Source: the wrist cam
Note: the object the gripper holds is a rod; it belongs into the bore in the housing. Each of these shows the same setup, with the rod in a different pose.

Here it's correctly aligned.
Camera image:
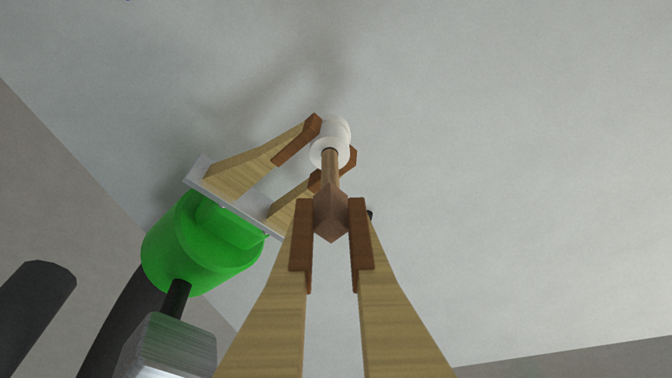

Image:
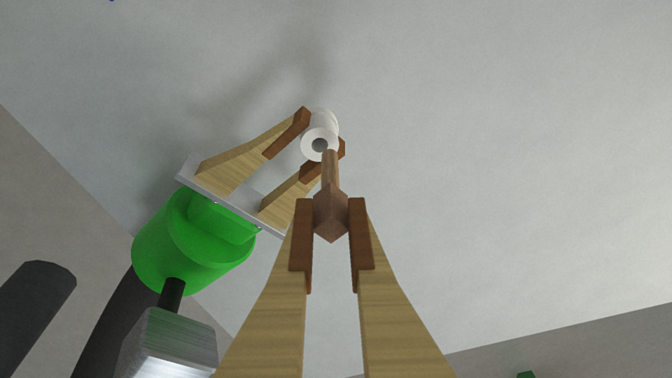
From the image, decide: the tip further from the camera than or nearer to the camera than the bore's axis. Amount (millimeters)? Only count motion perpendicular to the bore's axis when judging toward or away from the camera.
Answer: 0.5 mm further
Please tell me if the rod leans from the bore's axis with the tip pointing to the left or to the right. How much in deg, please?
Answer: 4° right
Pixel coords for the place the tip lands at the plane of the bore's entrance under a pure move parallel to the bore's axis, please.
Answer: x=328, y=145
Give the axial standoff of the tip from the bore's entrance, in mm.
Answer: 10.9

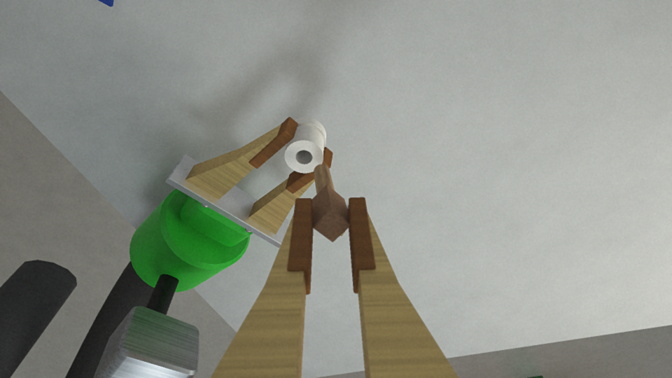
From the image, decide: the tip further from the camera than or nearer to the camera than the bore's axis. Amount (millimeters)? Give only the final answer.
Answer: 2.6 mm further
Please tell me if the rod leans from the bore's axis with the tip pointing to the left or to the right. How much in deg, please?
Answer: 4° left
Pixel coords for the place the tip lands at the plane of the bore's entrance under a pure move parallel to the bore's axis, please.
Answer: x=321, y=162
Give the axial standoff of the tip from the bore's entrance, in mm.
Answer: 8.1

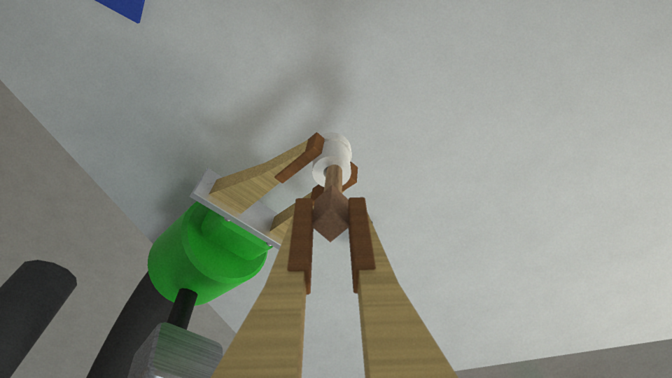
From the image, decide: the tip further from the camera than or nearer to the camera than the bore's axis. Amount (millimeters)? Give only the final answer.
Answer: 2.6 mm nearer
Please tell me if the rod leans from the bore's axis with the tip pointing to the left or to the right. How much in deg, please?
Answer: 3° right
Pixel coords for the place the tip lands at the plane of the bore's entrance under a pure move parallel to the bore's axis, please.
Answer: x=334, y=168
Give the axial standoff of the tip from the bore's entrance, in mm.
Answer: 2.7

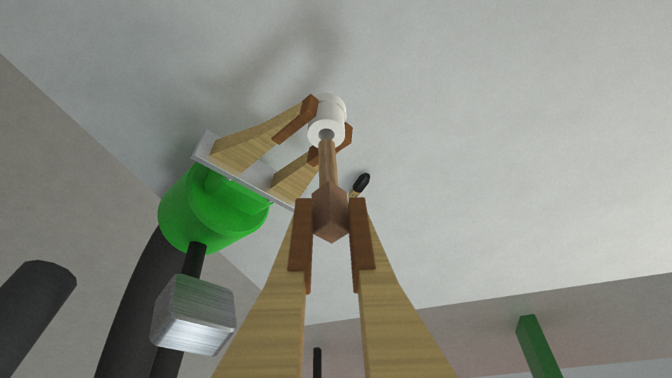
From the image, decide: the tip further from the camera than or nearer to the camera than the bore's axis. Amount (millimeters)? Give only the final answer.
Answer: 7.2 mm nearer
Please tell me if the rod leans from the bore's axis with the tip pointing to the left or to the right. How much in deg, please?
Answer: 2° left
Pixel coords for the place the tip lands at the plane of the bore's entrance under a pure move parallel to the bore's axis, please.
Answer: x=326, y=124
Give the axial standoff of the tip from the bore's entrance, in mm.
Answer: 17.2
